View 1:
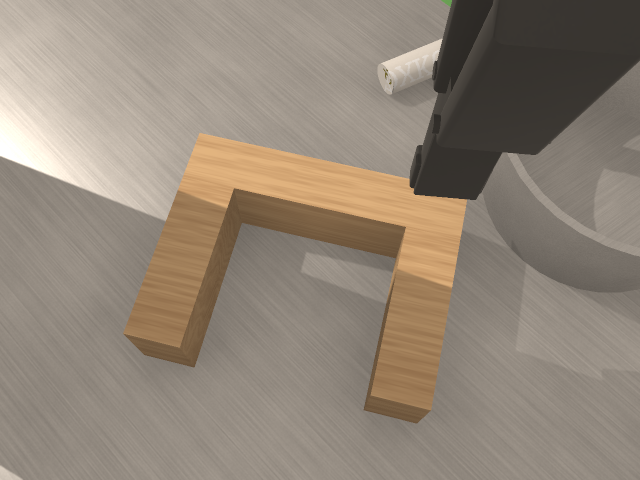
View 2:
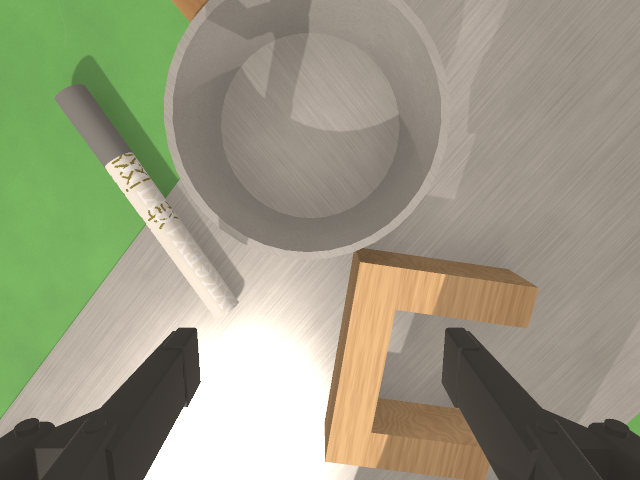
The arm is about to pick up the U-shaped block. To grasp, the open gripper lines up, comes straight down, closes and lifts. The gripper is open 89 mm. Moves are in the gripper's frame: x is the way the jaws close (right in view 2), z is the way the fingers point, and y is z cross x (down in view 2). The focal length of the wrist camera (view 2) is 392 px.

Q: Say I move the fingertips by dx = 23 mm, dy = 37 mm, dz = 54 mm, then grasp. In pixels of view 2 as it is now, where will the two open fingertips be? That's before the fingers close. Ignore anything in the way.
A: [279, 370] and [451, 370]

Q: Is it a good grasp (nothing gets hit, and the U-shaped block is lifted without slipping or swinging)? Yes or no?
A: No

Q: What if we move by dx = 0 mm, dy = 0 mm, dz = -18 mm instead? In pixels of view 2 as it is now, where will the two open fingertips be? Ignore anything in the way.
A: [182, 383] and [460, 384]

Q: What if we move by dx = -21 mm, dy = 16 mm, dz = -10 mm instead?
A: [134, 413] and [389, 413]

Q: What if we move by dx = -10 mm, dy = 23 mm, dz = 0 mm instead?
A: [176, 411] and [411, 411]

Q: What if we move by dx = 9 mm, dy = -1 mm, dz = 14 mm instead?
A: [232, 335] and [455, 335]

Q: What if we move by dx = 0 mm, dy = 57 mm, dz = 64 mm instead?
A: [240, 392] and [401, 392]

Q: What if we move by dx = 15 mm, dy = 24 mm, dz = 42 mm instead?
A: [259, 357] and [444, 357]

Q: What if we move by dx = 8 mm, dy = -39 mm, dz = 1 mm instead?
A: [215, 251] and [470, 251]
